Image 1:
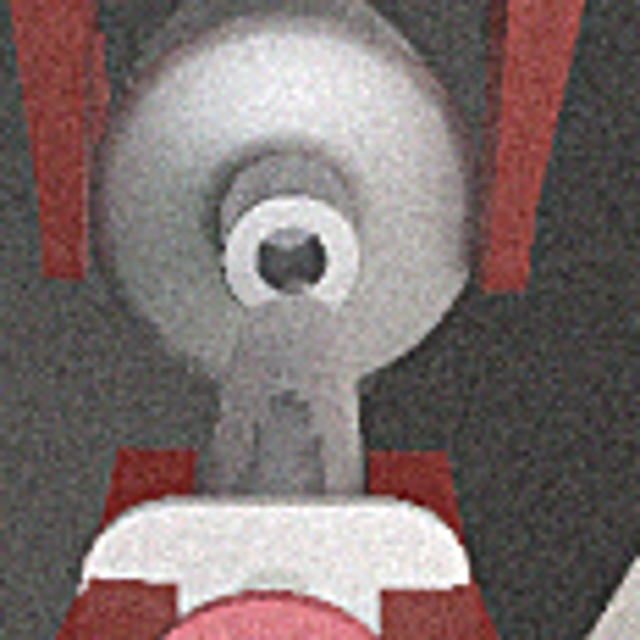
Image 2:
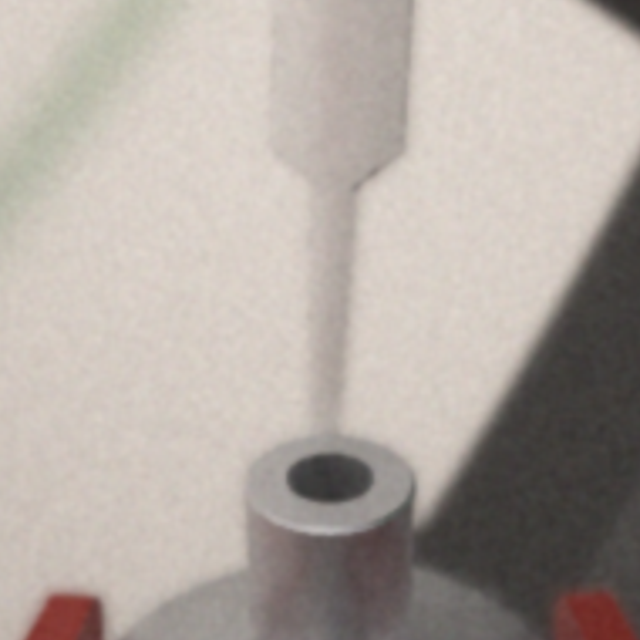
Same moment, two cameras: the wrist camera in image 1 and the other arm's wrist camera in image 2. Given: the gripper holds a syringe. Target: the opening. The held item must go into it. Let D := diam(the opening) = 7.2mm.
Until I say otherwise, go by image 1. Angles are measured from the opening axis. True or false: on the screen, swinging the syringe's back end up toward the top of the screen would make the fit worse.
True
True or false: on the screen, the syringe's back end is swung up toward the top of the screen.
True
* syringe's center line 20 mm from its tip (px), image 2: [333, 205]
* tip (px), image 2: [323, 425]
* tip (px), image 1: [296, 293]
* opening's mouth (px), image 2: [330, 477]
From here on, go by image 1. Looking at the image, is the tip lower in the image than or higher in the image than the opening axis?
lower
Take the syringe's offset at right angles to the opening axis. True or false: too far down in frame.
True
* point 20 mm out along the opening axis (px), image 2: [330, 257]
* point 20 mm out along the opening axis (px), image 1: [296, 310]
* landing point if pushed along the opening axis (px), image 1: [295, 285]
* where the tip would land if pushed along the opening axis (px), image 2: [323, 459]
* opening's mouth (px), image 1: [291, 260]
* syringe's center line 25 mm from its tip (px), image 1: [293, 350]
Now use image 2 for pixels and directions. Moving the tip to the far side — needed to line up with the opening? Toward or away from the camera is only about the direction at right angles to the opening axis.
no
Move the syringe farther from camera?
No
